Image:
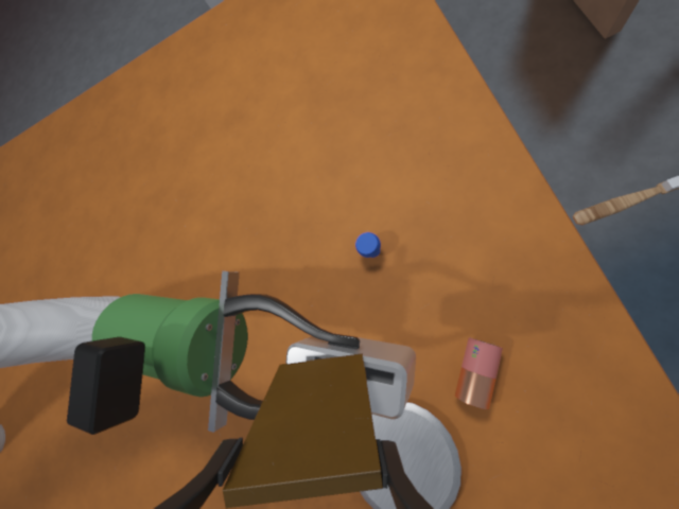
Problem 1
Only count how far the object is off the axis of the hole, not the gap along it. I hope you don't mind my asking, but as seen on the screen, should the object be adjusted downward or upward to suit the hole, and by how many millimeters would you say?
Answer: Downward, 4.5 mm
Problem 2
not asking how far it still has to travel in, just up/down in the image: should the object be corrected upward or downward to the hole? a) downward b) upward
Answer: a
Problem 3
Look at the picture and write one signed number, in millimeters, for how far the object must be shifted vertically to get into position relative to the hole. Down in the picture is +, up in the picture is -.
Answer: +4.5 mm
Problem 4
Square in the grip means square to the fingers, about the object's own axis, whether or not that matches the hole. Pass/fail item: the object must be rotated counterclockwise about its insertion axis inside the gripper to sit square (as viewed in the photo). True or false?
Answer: False
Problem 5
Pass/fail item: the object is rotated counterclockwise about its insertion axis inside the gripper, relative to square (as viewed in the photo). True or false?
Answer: True
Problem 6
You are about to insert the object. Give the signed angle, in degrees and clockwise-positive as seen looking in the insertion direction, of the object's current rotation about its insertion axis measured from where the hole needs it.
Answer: -12°
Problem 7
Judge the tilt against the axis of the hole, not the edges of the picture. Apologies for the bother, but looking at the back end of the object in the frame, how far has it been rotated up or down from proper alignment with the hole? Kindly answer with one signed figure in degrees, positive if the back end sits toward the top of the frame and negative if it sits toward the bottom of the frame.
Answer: -9°
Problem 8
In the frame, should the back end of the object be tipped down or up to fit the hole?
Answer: up
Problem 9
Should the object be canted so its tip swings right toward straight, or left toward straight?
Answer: Right
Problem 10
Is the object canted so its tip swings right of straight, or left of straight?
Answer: Left
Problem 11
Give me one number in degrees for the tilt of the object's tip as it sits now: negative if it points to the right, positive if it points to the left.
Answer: +19°
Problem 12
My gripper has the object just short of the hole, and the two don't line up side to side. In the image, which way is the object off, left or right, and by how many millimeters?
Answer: Left, 15.3 mm
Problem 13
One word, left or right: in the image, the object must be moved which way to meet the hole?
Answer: right
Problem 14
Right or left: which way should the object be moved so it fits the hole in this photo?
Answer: right
